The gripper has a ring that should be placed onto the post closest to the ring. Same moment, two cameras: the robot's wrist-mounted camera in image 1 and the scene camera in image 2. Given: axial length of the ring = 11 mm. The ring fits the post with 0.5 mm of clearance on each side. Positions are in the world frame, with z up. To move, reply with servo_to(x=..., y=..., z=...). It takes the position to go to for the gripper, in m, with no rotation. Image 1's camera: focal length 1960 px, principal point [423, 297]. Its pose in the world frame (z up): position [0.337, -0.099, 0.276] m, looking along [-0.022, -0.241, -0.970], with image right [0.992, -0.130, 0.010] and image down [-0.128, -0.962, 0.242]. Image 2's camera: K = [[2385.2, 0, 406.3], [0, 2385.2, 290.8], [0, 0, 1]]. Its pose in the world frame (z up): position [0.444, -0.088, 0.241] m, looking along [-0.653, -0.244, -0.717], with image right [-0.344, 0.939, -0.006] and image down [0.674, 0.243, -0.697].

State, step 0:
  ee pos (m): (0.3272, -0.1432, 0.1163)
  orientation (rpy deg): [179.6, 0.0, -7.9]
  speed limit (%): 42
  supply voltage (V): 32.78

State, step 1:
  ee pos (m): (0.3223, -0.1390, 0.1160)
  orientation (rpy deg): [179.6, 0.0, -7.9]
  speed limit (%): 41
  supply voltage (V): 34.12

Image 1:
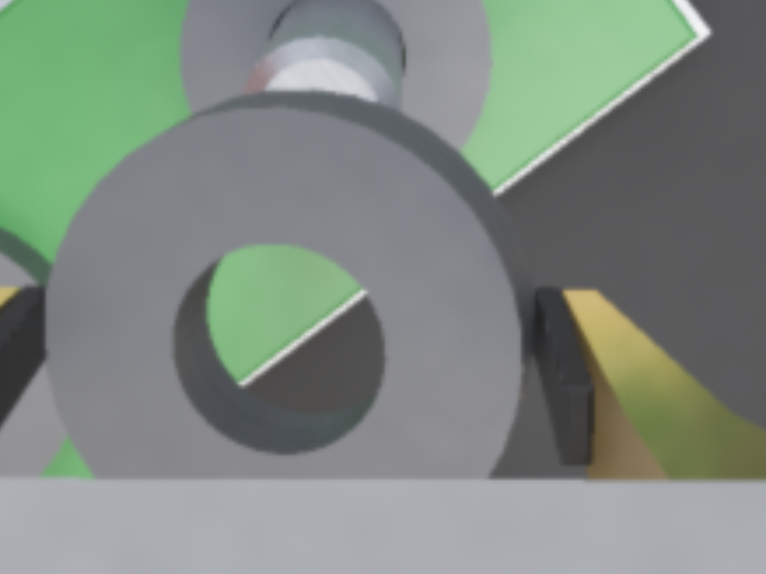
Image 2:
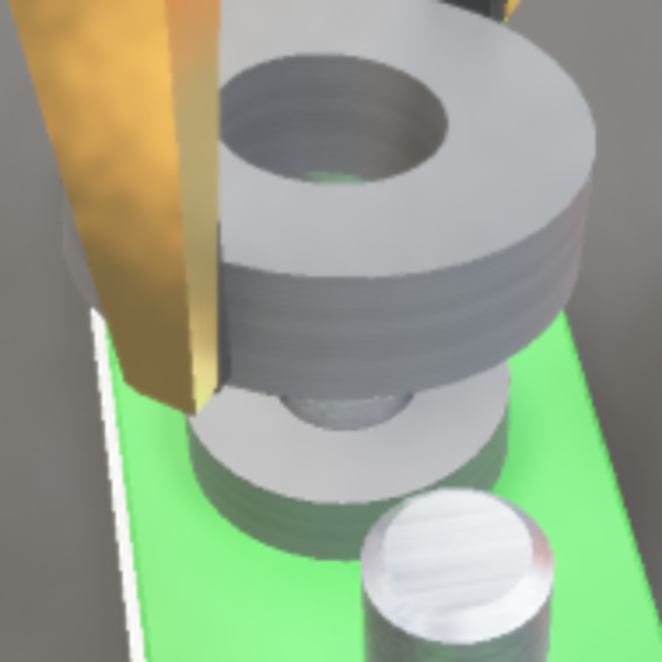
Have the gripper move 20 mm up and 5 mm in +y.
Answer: servo_to(x=0.3223, y=-0.1340, z=0.1360)
